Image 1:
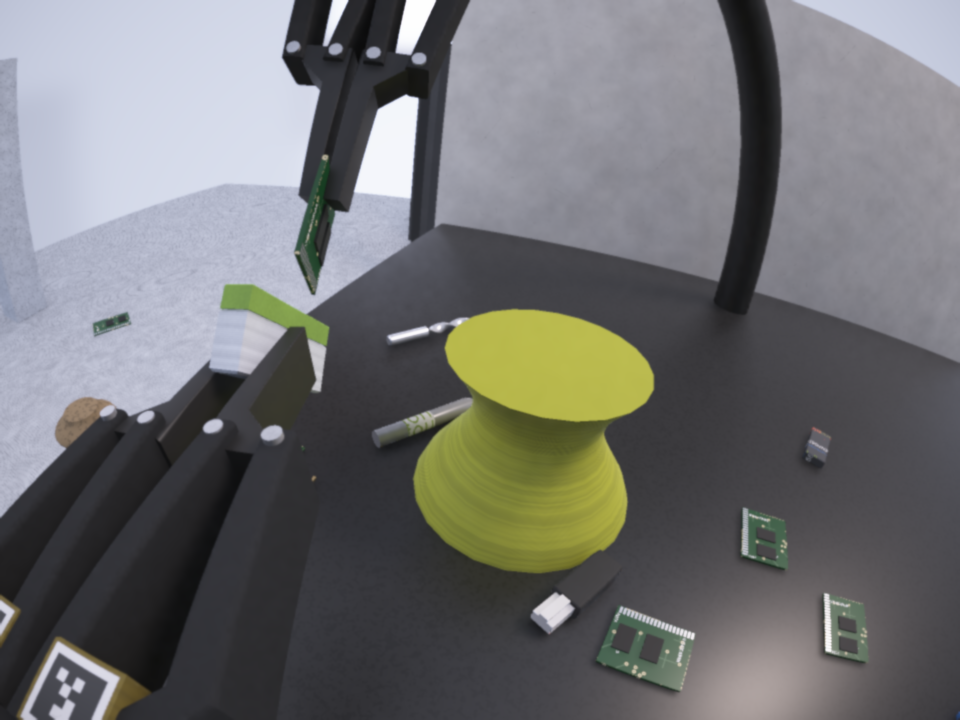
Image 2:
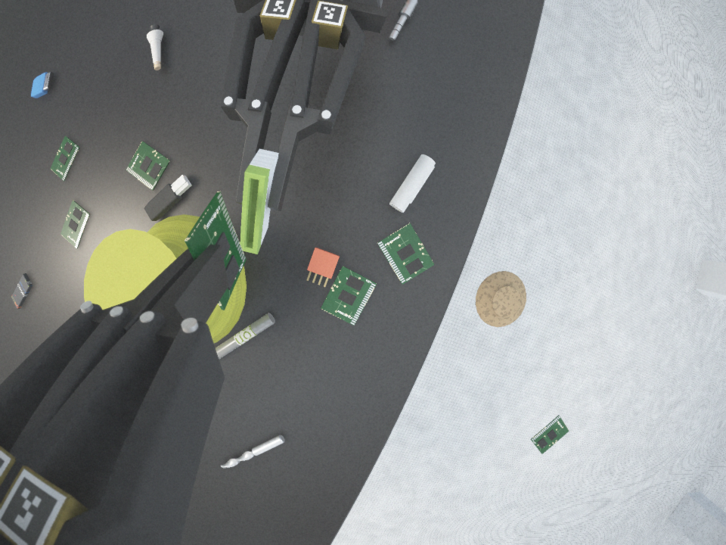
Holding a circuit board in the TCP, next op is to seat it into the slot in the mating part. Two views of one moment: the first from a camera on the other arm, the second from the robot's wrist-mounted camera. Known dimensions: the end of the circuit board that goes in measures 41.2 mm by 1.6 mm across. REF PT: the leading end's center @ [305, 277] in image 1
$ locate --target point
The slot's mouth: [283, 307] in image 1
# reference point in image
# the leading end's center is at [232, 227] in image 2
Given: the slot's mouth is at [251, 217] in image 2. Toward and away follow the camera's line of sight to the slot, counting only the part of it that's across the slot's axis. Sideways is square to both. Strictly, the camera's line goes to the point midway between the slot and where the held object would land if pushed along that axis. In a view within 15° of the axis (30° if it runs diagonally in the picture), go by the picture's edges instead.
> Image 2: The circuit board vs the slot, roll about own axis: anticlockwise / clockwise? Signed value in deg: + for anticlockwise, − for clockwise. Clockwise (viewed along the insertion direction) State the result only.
20
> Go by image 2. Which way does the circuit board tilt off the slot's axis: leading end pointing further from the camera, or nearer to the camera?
nearer
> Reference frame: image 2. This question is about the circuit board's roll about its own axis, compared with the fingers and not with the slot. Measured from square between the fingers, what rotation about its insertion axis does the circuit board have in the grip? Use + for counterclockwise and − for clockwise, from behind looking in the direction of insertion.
4°
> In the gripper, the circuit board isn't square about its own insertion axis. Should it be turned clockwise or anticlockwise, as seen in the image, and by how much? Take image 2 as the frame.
clockwise, 4°
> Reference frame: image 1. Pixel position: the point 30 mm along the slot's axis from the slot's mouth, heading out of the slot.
[301, 220]
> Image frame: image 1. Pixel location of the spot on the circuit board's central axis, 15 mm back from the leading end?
[316, 234]
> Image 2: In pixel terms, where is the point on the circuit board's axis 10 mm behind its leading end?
[224, 241]
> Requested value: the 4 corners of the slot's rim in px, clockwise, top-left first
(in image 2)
[250, 179], [258, 181], [252, 249], [245, 247]
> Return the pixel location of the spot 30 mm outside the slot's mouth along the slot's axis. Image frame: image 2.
[231, 260]
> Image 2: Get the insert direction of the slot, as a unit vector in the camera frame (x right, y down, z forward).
[0.05, -0.72, 0.69]
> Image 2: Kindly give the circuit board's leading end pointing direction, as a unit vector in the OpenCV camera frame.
[0.10, -0.72, 0.68]
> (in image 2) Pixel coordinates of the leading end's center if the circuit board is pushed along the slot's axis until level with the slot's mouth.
[239, 214]
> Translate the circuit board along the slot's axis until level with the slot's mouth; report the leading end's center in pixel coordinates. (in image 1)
[300, 308]
